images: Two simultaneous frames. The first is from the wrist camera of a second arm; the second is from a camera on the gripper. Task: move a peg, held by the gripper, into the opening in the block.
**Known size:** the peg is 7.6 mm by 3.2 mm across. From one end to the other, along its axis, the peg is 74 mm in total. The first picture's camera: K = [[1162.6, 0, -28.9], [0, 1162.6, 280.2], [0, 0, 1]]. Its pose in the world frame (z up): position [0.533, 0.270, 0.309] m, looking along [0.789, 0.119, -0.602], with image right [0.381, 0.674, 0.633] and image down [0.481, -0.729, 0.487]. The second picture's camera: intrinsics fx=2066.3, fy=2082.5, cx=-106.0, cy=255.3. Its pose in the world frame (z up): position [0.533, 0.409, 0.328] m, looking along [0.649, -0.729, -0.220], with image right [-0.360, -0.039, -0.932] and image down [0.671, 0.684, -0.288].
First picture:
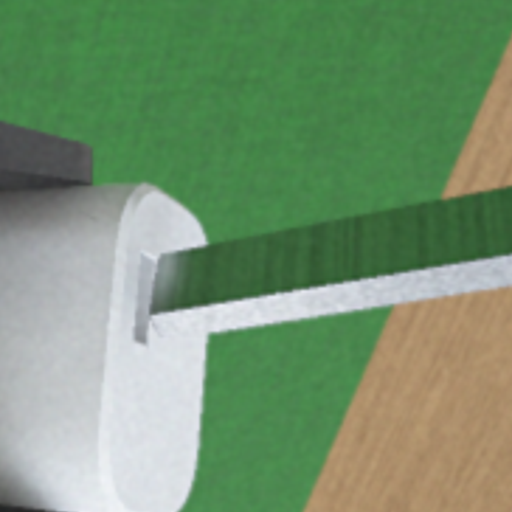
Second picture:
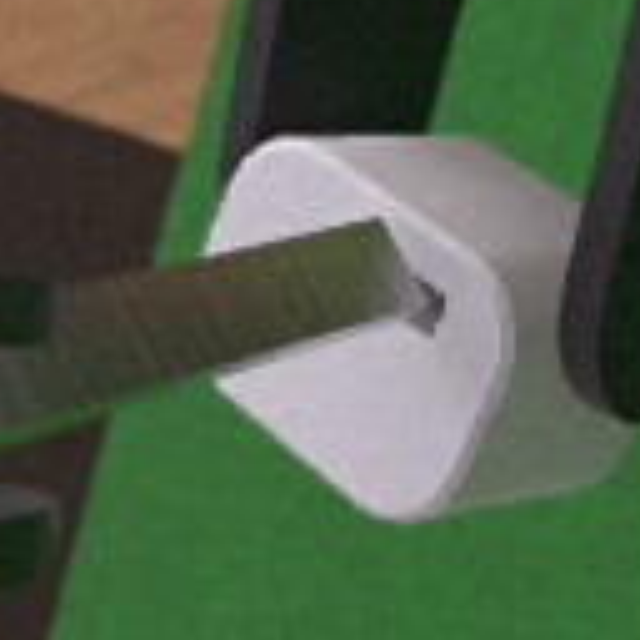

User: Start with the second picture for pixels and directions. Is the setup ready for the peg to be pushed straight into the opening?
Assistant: Not yet. Tilt the peg's tail end 5° toward the top of the picture and 9° to the far side, pivoting on its leading end. Roll it 31° counterclockwise, as seen from its tail end. Shift the peg 1.8 mm toward the bottom of the picture and 1.1 mm to the far side. Then slide it straight in.
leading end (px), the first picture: (157, 297)
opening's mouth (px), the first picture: (145, 299)
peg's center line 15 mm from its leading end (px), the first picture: (326, 267)
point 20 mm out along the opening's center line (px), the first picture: (370, 303)
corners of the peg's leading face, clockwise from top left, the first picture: (156, 254), (169, 278), (159, 340), (145, 316)
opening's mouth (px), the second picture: (400, 292)
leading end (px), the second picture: (392, 269)
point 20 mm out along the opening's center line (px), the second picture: (221, 308)
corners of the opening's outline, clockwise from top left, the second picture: (372, 246), (447, 299), (428, 340), (355, 286)
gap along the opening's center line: 2.0 mm
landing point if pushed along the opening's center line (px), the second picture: (409, 267)
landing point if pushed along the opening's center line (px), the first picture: (136, 296)
